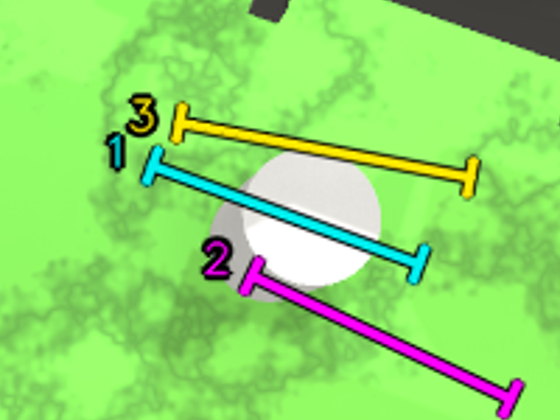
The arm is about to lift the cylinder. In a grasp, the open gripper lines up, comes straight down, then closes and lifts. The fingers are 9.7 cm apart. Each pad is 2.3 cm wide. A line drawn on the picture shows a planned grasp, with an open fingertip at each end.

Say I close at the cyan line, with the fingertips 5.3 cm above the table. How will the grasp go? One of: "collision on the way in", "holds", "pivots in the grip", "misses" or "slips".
holds
